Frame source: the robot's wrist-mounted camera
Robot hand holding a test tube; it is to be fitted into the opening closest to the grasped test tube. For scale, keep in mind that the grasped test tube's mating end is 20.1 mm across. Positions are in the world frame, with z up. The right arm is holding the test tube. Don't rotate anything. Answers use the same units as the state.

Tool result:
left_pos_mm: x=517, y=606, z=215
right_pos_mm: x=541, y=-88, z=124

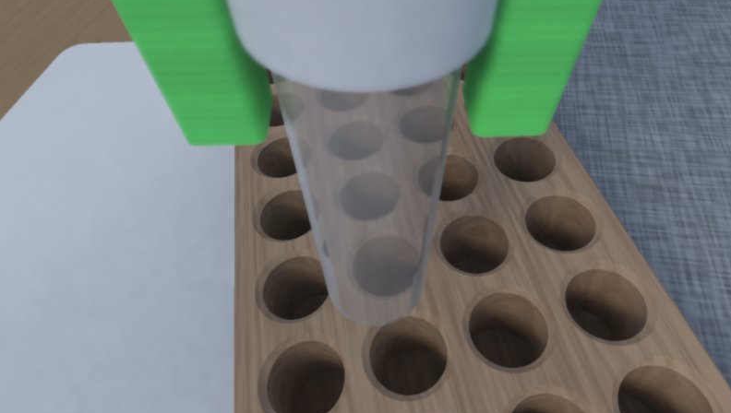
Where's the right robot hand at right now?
x=541, y=-88, z=124
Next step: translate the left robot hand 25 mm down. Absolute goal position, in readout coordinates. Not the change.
x=517, y=606, z=190
